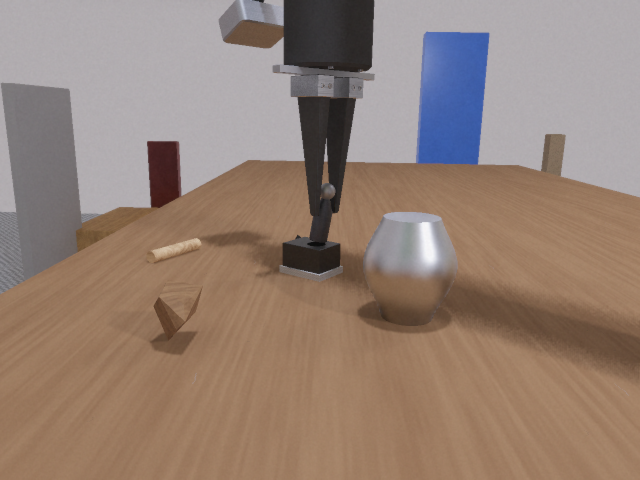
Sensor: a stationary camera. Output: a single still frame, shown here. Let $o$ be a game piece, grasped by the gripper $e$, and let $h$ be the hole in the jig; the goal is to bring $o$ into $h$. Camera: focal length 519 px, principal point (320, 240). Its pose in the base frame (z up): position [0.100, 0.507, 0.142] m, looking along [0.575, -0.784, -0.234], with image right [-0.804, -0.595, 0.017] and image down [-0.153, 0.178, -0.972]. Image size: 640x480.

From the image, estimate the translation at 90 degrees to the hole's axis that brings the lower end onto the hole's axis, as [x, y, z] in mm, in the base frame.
[-0.8, 3.5, 0.0]

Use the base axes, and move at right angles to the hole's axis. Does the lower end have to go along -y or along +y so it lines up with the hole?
+y

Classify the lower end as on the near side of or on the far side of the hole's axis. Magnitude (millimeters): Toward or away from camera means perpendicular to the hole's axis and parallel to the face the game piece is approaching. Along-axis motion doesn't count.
Unclear from this view: probably between 10.0 mm to the near side and 6.0 mm to the far side. I'd look again from closer, or from another side.

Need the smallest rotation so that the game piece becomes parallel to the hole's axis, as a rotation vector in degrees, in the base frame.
[-4, 8, 0]

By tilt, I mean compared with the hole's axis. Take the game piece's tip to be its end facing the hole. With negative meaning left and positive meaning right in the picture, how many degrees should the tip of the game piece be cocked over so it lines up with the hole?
9°

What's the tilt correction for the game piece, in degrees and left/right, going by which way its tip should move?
9° right

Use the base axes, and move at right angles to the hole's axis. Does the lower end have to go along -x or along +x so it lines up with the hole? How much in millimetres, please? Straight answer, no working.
0.8 mm -x

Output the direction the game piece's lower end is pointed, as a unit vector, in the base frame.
[0.14, 0.08, -0.99]
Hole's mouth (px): (316, 244)
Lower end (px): (317, 240)
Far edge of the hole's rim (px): (316, 241)
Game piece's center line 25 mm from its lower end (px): (322, 213)
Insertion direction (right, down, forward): [-0.02, 0.97, 0.23]
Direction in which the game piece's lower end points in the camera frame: [-0.18, 0.95, 0.25]
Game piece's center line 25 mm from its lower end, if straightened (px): (318, 213)
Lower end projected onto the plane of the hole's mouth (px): (317, 243)
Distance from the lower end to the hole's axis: 3.6 mm
